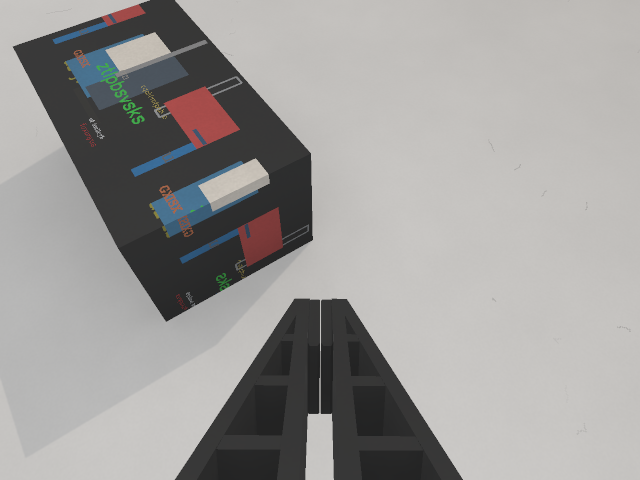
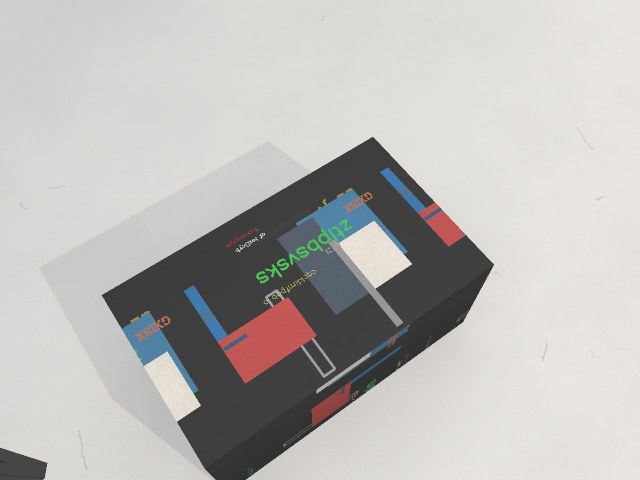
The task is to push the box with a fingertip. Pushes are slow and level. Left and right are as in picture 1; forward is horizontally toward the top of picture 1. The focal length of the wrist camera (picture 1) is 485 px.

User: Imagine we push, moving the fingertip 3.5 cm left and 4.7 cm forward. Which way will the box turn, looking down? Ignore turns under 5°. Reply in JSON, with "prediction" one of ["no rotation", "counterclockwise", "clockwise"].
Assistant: {"prediction": "no rotation"}
